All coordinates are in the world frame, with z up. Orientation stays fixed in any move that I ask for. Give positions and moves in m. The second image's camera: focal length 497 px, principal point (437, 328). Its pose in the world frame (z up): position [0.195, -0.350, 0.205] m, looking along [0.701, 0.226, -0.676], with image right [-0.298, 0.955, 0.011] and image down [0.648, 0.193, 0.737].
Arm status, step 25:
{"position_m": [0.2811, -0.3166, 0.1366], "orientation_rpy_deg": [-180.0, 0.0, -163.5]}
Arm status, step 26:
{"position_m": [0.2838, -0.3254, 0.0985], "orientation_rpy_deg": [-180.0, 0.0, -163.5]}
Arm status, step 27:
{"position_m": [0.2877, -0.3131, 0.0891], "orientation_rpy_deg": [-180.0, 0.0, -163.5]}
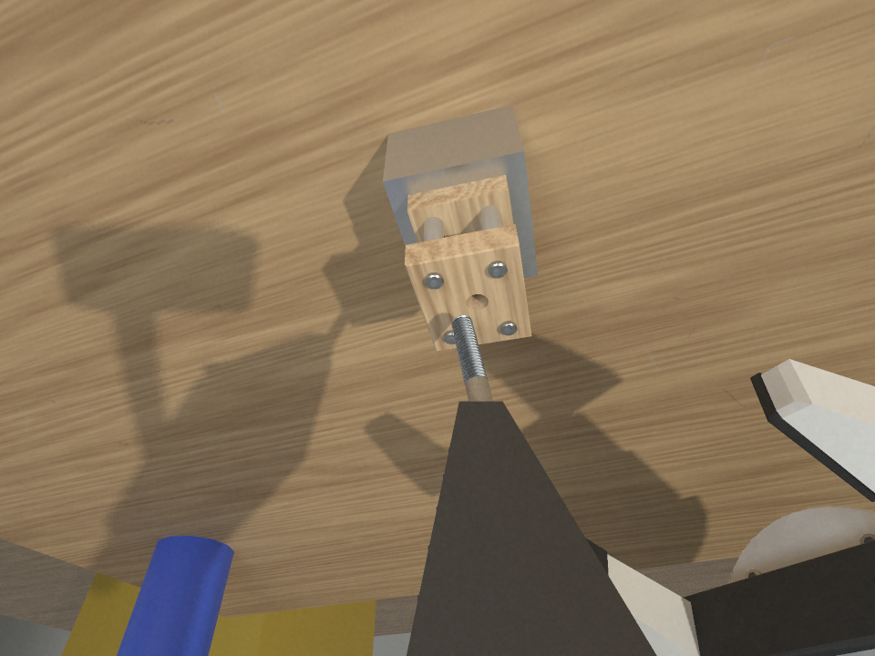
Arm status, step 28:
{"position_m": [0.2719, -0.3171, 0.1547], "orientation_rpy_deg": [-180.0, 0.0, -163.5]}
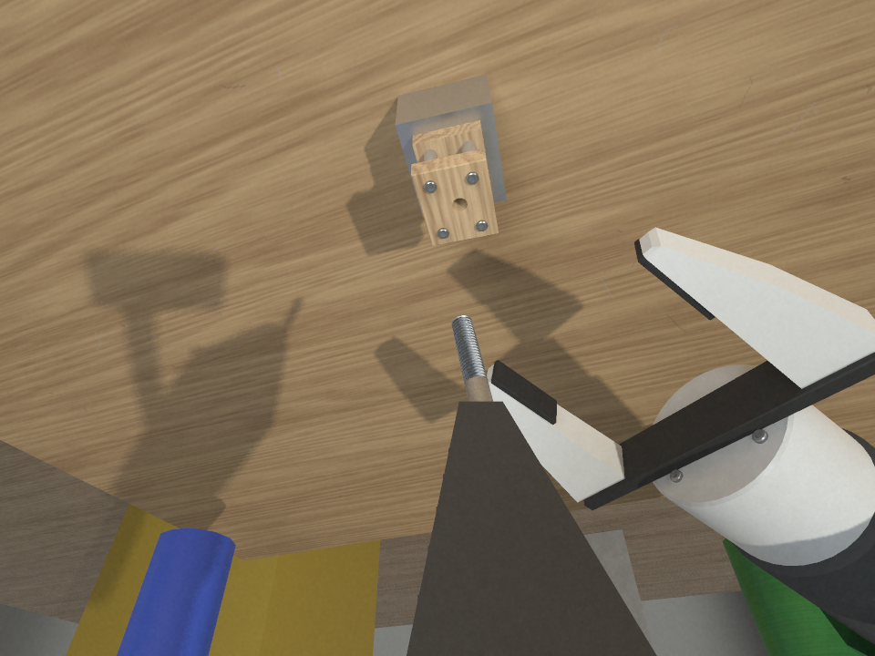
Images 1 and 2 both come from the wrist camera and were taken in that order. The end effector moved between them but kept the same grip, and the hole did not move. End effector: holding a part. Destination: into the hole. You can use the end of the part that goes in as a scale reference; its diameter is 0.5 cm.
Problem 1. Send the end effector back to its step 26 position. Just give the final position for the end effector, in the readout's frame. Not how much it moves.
[0.2838, -0.3254, 0.0985]

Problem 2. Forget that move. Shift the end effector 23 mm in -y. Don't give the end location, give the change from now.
[0.0000, -0.0230, 0.0000]

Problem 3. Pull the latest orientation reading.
[-180.0, 0.0, -163.5]
